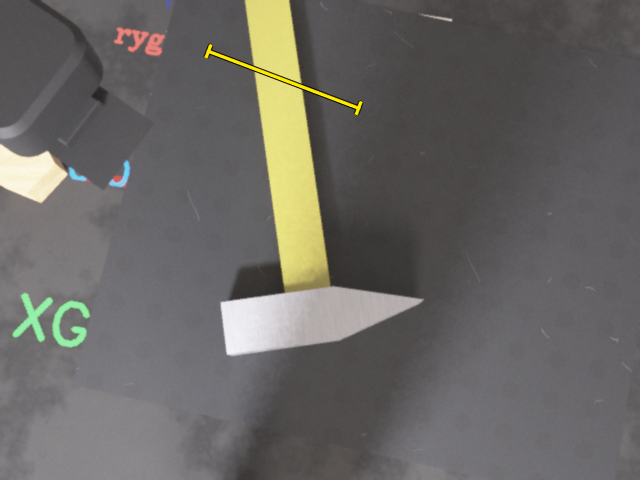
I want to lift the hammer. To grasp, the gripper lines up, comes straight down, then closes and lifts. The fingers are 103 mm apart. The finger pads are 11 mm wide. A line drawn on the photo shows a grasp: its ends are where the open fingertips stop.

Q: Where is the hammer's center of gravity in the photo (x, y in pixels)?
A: (303, 300)

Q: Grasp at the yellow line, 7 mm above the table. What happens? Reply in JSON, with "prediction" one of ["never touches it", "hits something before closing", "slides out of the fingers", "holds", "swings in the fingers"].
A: {"prediction": "swings in the fingers"}
